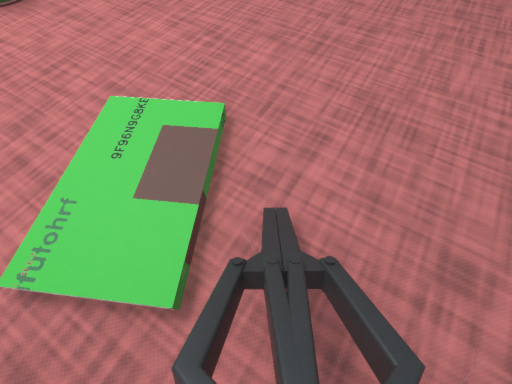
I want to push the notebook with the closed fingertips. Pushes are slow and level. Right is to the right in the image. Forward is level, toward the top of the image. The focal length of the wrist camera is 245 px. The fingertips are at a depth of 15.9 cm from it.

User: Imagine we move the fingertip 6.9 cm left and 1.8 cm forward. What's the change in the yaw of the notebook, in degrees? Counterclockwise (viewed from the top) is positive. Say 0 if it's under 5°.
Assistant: 0

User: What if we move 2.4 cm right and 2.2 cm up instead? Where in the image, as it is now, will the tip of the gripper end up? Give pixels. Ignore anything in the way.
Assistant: [318, 198]

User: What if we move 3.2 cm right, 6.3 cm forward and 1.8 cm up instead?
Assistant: [317, 122]
